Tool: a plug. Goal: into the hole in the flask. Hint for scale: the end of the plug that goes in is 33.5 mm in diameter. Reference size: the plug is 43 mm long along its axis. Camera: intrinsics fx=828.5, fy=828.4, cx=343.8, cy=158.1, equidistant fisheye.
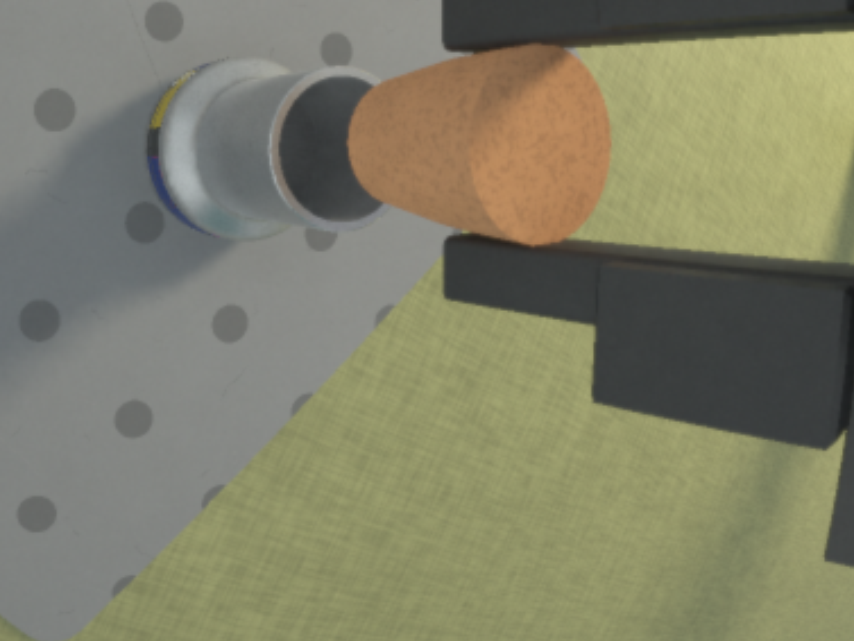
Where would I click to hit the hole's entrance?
(344, 149)

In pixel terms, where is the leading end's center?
(402, 141)

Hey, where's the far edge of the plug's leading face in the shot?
(452, 141)

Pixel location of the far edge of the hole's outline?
(404, 148)

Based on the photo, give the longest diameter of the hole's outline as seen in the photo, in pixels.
147 px

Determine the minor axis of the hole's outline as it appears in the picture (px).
125 px

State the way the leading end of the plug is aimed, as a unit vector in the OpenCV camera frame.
[-0.52, -0.03, 0.85]

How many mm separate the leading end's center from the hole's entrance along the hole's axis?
18.0 mm

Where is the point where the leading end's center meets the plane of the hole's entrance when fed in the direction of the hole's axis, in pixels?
(358, 142)

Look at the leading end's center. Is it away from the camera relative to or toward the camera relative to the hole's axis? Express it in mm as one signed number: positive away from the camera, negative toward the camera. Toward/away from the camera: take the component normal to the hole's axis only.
3.7

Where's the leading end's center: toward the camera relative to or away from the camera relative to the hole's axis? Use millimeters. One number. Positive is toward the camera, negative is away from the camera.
-3.7

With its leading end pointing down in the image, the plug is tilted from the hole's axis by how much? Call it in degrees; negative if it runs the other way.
-1

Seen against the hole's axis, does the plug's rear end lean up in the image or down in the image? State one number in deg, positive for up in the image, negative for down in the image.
-1
